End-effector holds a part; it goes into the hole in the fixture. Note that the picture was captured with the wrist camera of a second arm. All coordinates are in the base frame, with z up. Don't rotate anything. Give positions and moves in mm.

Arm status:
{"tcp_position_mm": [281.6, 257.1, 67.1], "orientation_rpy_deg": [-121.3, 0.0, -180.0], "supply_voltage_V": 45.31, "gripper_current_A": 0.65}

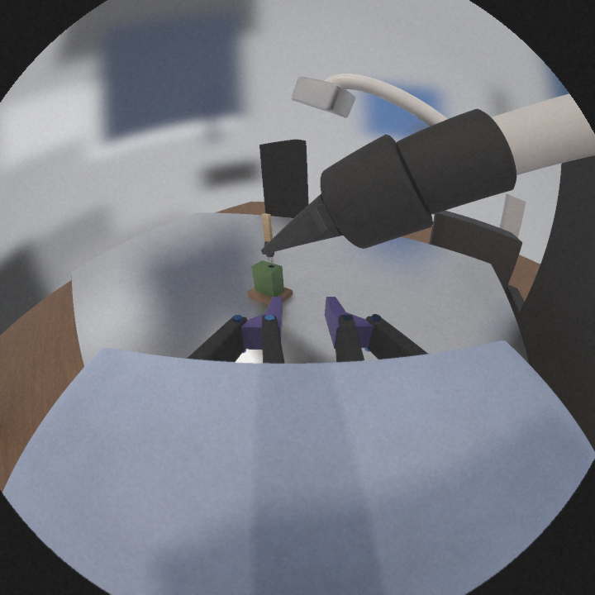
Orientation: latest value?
[-121.3, 0.0, -180.0]
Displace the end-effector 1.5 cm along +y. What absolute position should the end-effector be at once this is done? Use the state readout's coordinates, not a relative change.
[281.6, 272.1, 67.1]
